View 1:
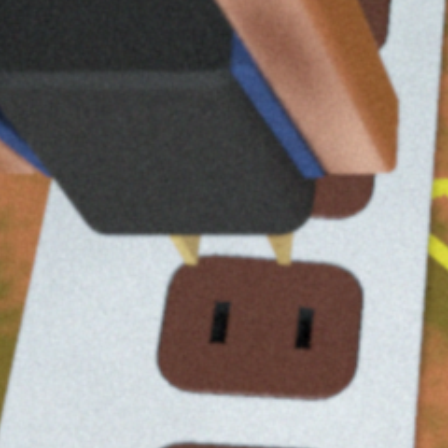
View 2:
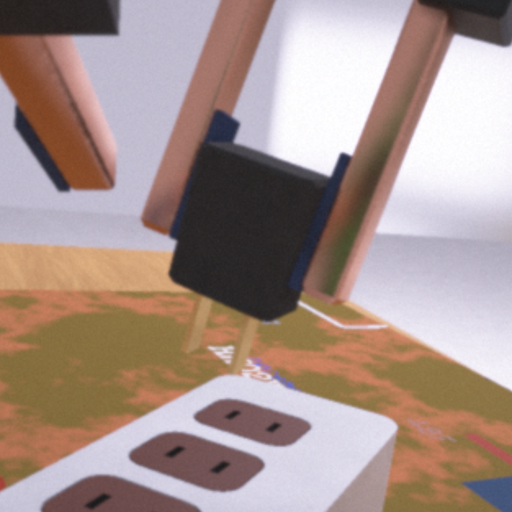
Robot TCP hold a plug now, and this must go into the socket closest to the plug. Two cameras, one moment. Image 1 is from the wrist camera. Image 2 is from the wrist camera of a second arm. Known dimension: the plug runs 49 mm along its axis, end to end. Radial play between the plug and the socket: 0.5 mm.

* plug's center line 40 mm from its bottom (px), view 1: (145,65)
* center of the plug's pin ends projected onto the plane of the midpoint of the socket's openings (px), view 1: (257,324)
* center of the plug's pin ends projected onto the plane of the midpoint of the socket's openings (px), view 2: (199,460)
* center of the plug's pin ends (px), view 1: (241,245)
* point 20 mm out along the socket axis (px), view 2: (206,382)
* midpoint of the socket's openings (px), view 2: (197,459)
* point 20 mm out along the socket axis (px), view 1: (250,264)
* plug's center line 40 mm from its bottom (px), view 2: (258,199)
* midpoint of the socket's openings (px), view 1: (262,325)
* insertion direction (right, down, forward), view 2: [-0.13, 0.96, 0.23]
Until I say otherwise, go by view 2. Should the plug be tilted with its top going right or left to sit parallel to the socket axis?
left
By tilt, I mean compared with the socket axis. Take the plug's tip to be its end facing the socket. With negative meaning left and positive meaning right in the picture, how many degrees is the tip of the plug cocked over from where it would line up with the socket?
-8°
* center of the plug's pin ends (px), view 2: (212,361)
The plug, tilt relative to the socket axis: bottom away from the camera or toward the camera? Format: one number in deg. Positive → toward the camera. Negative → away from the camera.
-5
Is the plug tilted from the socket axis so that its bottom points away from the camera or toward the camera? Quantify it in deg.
away, 5 deg
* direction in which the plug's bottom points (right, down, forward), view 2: [-0.27, 0.91, 0.30]
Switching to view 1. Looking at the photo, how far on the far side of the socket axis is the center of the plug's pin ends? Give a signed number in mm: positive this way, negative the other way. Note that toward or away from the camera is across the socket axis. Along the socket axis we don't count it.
0.2
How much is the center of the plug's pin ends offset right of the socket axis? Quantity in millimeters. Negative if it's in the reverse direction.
-0.7
